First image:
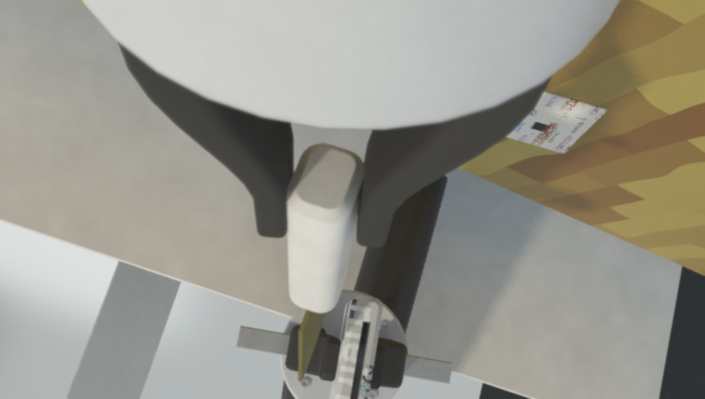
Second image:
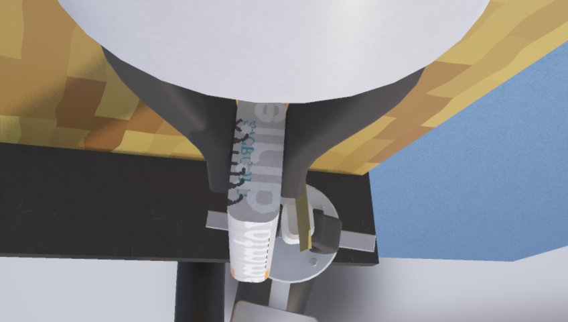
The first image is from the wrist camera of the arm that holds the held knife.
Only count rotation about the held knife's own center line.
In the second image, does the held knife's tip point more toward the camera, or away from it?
toward

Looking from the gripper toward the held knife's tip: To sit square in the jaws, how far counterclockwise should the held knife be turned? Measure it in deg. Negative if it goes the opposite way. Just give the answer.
+13.7

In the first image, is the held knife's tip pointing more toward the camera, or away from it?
away

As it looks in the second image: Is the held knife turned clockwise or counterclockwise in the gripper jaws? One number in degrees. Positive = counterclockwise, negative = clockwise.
+13.7
